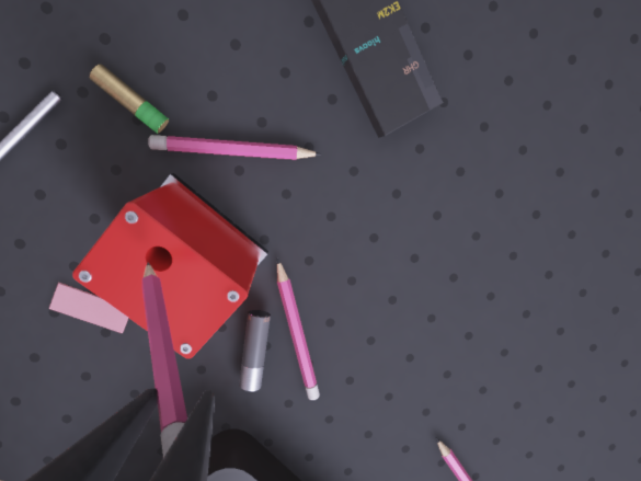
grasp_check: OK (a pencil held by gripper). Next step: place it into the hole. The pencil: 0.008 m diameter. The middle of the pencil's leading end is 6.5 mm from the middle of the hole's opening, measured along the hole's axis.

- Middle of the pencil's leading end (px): (147, 263)
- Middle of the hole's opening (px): (159, 258)
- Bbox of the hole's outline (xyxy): [145, 246, 172, 271]
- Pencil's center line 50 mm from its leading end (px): (160, 337)
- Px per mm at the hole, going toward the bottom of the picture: 2.1
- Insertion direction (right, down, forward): [-0.03, -0.31, 0.95]
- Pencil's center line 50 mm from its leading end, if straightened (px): (96, 310)
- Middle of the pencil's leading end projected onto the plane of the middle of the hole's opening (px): (152, 258)

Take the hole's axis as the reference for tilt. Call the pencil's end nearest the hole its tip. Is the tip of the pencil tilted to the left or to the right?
The tip is tilted to the left.

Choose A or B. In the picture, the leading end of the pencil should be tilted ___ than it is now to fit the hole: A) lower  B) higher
A

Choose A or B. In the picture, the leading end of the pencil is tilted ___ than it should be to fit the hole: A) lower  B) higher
B
